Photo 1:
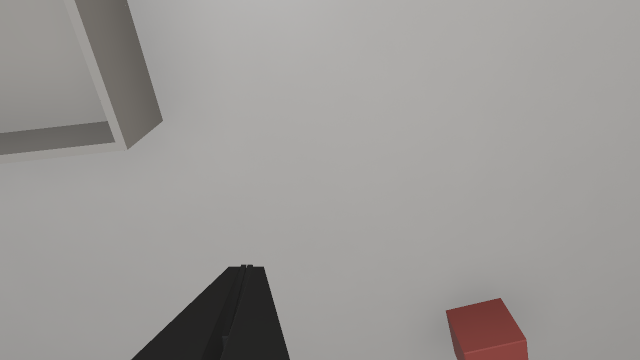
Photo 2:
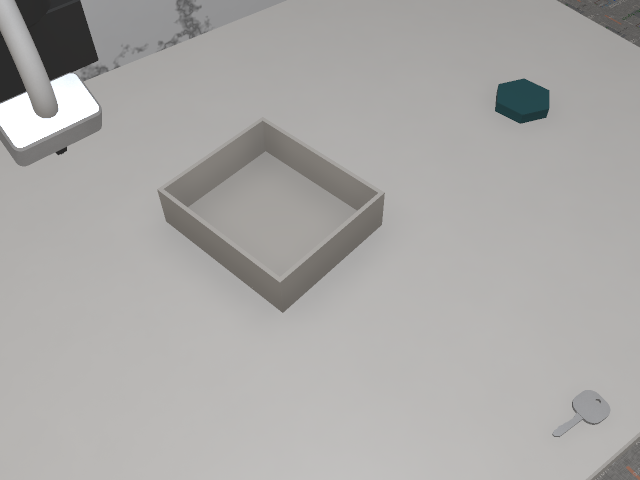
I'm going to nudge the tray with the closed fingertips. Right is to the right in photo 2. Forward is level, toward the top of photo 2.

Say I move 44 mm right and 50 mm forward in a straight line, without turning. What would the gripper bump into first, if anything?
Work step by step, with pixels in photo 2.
Path of the gripper's tip: (57, 148) to (128, 104)
Height above the table: 135 mm to 135 mm
Nothing is in the way.
Answer: Nothing
